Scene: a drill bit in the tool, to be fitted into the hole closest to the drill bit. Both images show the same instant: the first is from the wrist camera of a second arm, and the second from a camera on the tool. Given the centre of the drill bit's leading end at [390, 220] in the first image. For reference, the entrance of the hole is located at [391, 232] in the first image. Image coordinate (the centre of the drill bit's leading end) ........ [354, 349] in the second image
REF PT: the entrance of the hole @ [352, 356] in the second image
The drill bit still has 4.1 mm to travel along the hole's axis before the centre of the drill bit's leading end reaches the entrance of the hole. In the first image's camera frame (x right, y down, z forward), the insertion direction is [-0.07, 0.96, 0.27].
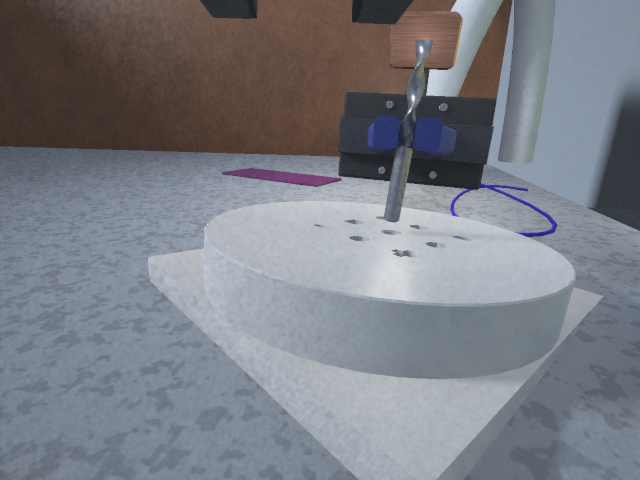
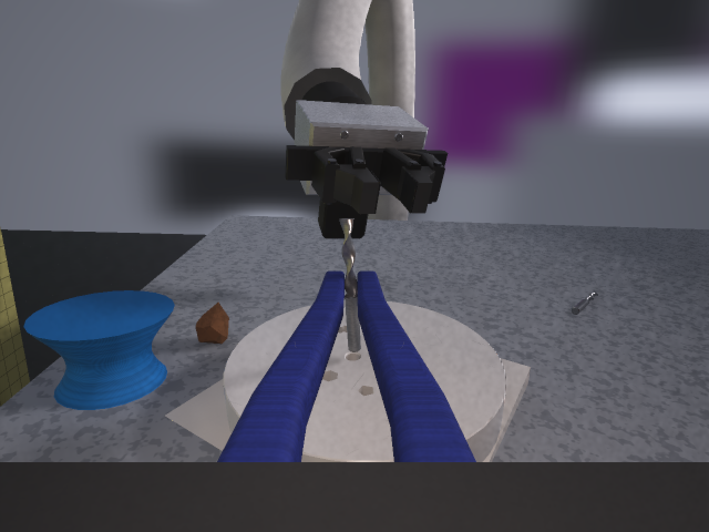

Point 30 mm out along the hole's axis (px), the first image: [402, 149]
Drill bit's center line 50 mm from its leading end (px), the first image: [418, 75]
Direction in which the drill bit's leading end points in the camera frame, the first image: [-0.13, 0.95, 0.27]
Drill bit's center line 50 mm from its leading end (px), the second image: [348, 243]
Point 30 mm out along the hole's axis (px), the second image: [352, 296]
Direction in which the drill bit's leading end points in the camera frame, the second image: [0.05, 0.94, 0.35]
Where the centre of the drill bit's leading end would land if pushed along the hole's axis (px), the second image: [354, 357]
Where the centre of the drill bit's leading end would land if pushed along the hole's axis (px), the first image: [389, 231]
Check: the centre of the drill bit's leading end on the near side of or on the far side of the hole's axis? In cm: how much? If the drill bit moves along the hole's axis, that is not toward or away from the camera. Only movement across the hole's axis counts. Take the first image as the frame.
Far side, 0.1 cm
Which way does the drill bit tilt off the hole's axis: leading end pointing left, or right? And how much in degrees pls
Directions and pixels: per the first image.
Left, 3°
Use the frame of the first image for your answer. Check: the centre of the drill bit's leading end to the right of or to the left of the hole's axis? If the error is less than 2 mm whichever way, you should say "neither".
neither
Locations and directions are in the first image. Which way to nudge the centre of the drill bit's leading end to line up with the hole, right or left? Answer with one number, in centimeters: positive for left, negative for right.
-0.1
